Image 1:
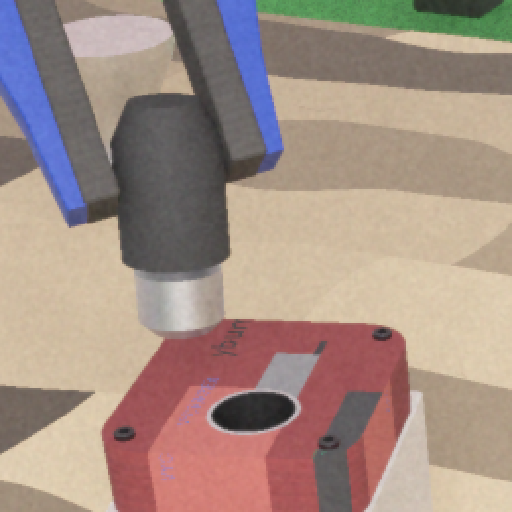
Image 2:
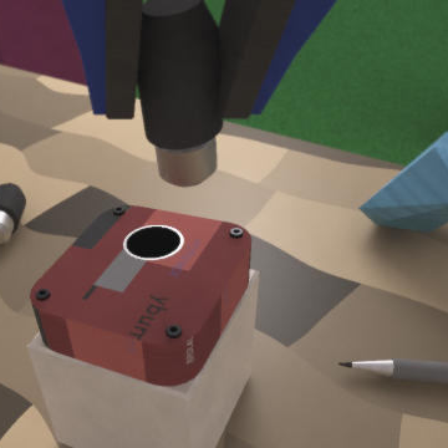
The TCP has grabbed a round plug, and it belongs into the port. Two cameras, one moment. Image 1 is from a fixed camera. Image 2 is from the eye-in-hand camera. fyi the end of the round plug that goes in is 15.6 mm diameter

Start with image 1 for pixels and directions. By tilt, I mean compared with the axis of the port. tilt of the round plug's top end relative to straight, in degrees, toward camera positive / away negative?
-6.9°
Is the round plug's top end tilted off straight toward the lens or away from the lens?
Away from the lens, 6.9 degrees.
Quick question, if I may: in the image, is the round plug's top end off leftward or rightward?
It is off 3.2° rightward.
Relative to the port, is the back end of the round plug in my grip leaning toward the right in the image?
Yes
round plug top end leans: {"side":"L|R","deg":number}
{"side":"R","deg":3.2}
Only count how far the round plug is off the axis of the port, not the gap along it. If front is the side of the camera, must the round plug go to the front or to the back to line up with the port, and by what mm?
To the back, 2 mm.
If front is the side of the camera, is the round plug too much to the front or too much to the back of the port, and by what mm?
Too much to the front, 2 mm.
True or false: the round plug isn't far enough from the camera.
True
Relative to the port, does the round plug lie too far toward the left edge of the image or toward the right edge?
It lies too far toward the left edge.
